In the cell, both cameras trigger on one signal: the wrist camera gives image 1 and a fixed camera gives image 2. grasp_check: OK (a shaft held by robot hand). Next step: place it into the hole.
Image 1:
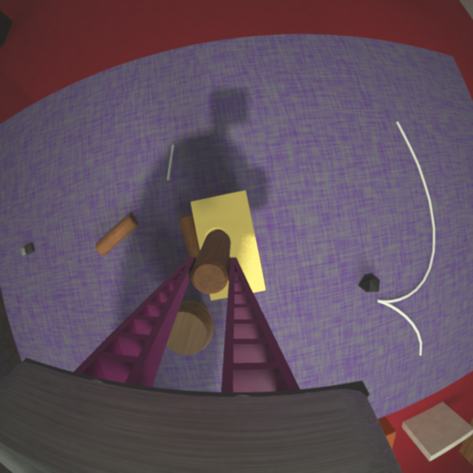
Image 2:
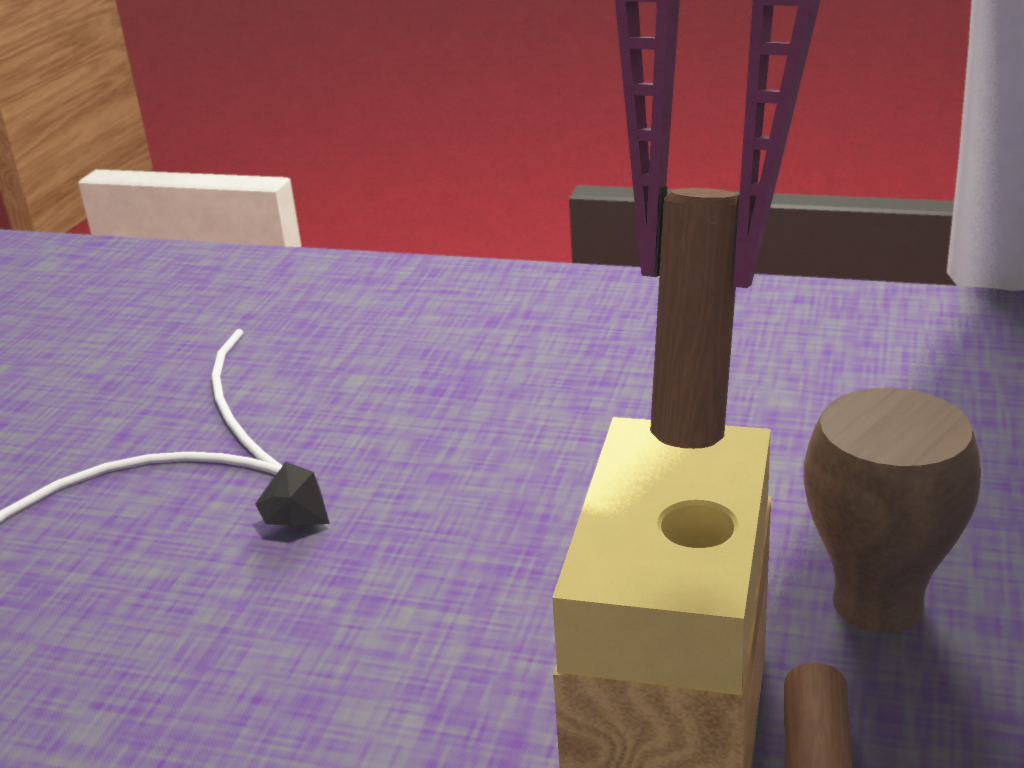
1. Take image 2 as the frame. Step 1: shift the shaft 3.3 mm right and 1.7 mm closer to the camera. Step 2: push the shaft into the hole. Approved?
Not yet. Swing the shaft's tail end 4° left and 14° closer to the camera, pivoting on its tip. Then make that move, and guide it straight in.
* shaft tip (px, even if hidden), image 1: [217, 242]
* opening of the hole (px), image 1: [216, 240]
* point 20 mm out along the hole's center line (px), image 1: [214, 241]
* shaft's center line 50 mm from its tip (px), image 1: [212, 263]
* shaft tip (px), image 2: [686, 438]
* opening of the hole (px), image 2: [697, 523]
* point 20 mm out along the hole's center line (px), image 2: [697, 469]
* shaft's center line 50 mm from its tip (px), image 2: [698, 274]
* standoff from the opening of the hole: 30.1 mm
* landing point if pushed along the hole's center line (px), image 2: [686, 519]
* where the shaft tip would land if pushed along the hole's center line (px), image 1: [220, 240]
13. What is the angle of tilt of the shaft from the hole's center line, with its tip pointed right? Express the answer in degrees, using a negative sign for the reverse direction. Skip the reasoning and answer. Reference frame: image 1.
-1
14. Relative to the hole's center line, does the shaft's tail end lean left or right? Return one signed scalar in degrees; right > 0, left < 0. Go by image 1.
1
